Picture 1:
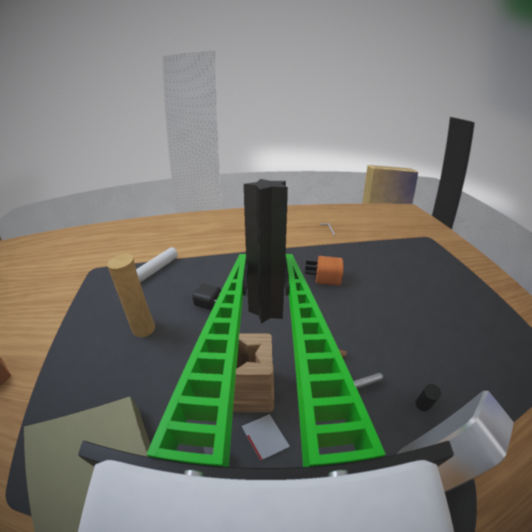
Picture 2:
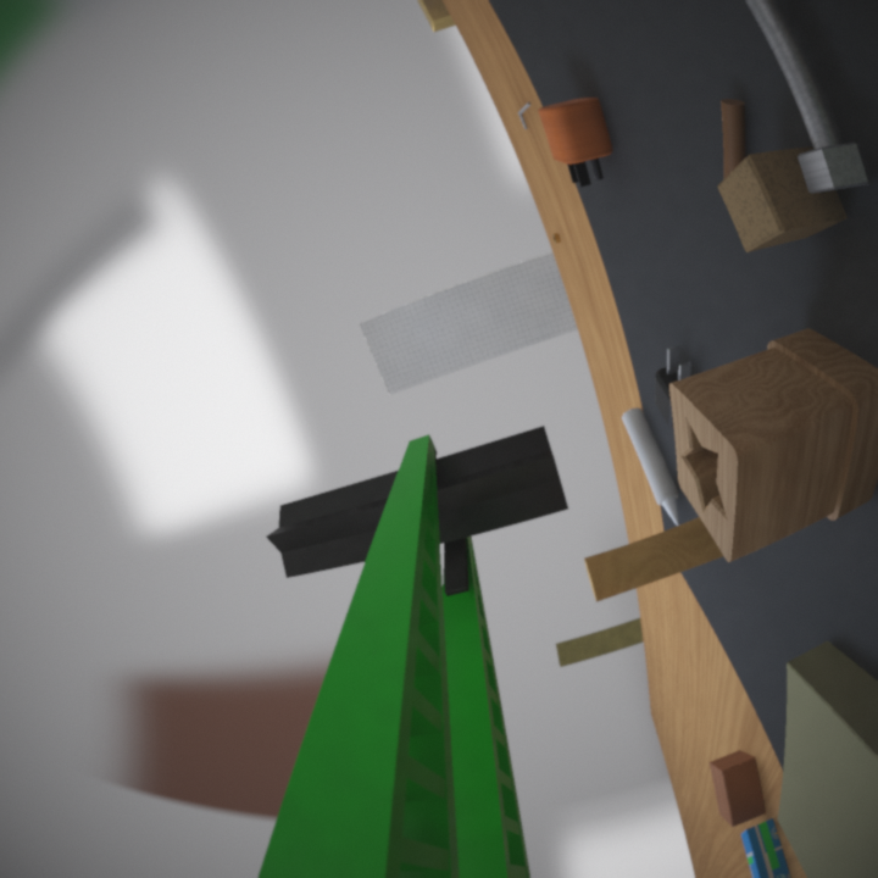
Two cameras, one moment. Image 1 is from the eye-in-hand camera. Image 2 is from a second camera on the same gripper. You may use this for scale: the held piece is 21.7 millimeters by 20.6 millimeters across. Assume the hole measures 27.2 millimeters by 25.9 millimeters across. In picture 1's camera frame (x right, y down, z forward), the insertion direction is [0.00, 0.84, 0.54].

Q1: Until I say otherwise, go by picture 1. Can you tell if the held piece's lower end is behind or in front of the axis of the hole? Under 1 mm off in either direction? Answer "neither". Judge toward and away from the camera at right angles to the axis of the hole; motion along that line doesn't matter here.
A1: neither

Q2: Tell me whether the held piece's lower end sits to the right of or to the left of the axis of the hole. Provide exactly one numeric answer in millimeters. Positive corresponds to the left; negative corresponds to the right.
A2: -16.1

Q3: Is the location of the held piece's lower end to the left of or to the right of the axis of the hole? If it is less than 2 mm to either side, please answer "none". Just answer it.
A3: Right

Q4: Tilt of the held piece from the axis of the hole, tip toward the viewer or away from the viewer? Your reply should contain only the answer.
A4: Toward

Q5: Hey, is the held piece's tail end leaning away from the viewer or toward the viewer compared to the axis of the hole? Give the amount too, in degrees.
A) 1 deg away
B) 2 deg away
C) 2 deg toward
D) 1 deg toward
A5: B

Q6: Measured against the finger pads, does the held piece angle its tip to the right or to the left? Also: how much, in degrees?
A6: 0 deg
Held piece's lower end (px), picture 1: (267, 311)
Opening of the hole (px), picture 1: (244, 352)
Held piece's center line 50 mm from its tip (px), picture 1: (267, 236)
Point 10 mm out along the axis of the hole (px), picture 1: (243, 343)
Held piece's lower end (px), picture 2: (557, 470)
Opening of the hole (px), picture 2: (702, 471)
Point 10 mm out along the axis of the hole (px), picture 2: (670, 483)
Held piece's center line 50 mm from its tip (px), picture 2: (373, 521)
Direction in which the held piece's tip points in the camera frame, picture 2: [0.93, -0.29, -0.22]
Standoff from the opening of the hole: 38.7 mm
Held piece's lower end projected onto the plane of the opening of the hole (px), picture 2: (698, 421)
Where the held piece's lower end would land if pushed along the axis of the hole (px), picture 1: (266, 351)
